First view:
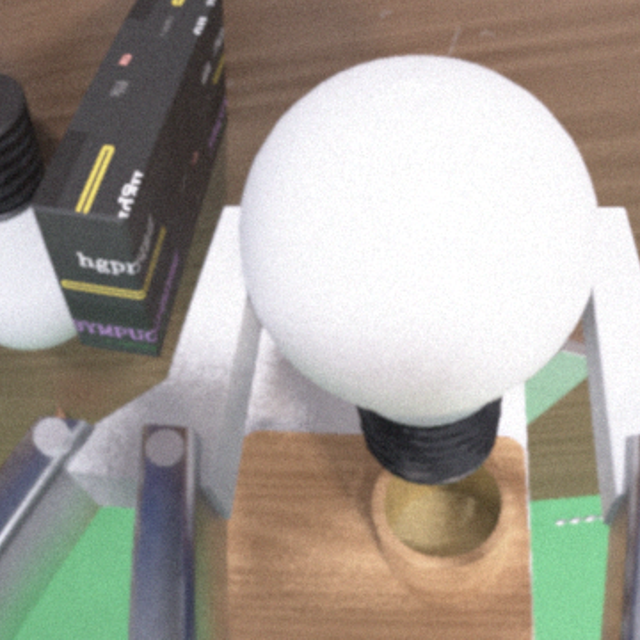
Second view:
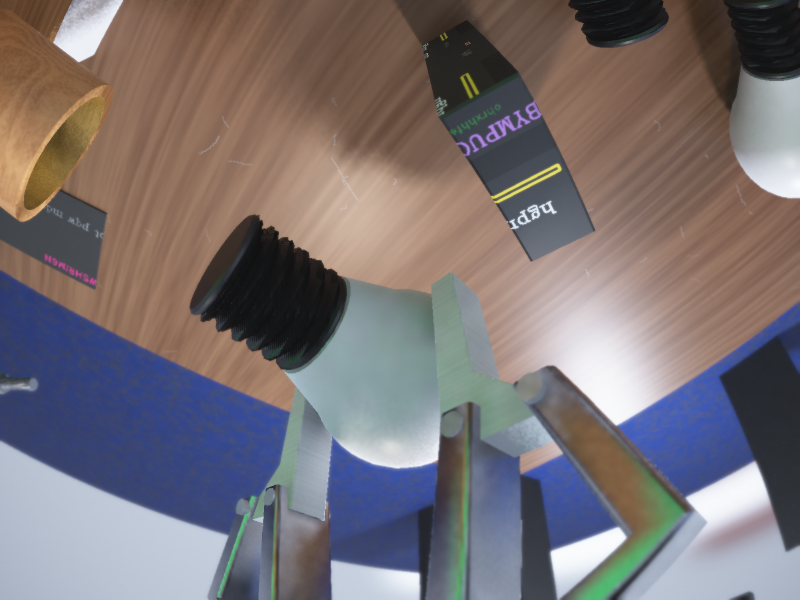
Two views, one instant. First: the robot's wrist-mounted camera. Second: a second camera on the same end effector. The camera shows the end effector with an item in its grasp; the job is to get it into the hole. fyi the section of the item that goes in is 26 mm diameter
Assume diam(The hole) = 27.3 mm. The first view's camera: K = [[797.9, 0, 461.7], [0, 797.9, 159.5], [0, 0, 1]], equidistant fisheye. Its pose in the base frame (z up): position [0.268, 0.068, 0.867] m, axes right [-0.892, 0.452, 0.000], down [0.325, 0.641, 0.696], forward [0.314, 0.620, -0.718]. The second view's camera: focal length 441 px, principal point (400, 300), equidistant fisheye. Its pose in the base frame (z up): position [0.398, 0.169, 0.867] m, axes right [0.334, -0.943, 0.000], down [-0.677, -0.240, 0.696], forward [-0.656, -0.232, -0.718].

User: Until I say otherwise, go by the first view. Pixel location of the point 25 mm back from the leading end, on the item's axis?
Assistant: (426, 357)
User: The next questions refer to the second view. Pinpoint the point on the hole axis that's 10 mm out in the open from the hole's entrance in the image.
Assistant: (99, 179)
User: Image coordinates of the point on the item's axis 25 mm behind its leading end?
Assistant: (309, 321)
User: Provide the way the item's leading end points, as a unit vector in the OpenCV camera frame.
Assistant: [-0.69, -0.52, -0.50]
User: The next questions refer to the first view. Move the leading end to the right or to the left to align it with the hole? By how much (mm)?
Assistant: Right, 1.3 mm
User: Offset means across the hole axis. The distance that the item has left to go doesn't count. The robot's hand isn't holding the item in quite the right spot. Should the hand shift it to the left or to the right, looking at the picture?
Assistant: It should shift it to the right.
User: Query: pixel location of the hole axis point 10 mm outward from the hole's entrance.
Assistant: (441, 487)
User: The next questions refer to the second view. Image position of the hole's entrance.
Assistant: (64, 153)
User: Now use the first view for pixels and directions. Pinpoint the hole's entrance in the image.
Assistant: (442, 503)
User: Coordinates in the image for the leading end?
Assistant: (431, 426)
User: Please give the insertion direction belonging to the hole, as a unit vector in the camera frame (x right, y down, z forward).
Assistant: [0.00, 0.72, 0.70]
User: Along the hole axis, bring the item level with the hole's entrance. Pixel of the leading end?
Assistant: (437, 505)
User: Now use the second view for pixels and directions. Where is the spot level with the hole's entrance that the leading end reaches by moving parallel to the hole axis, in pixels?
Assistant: (64, 150)
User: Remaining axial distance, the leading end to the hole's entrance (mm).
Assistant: 41.5 mm
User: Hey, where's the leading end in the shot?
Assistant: (219, 261)
